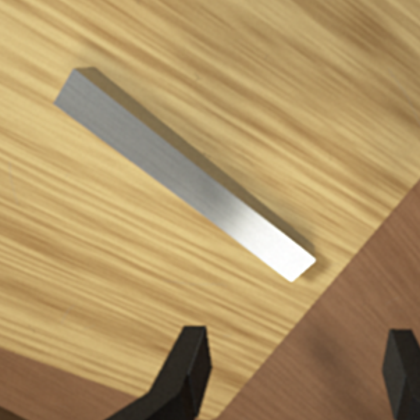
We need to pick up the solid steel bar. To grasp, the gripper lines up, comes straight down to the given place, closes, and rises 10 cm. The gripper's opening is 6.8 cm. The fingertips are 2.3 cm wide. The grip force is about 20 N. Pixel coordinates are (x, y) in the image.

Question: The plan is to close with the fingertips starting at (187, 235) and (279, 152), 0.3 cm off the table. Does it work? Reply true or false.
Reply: true
